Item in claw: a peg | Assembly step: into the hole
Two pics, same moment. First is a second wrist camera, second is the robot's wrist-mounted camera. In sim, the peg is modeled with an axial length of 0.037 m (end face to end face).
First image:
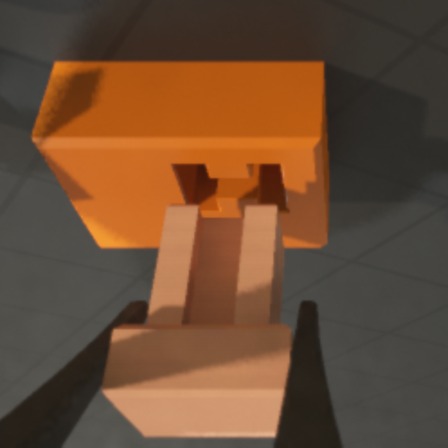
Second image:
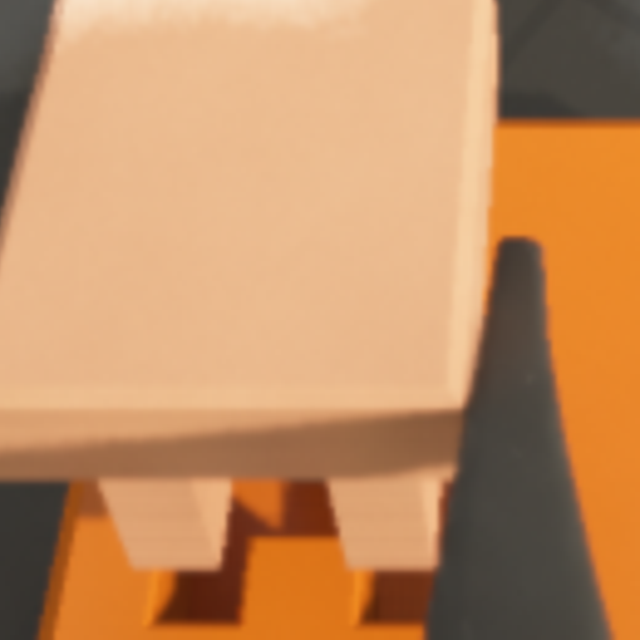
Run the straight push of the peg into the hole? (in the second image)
Yes. It's lined up and straight, so guide it straight in.
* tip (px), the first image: (229, 226)
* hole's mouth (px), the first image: (233, 189)
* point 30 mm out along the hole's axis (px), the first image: (217, 331)
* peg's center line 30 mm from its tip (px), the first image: (212, 378)
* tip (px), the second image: (303, 421)
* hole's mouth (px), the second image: (314, 470)
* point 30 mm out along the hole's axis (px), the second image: (270, 282)
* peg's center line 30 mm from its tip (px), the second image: (255, 219)
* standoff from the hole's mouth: 8.4 mm
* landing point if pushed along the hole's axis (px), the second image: (314, 469)
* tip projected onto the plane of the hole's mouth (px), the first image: (233, 189)
